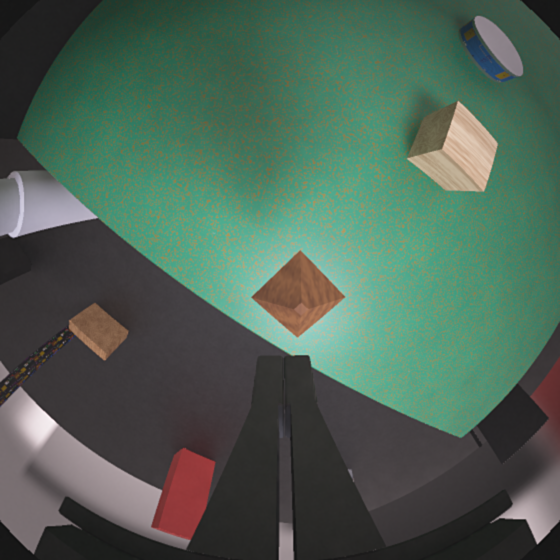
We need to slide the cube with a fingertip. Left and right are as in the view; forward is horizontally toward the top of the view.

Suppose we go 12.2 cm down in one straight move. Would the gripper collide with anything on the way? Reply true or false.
true
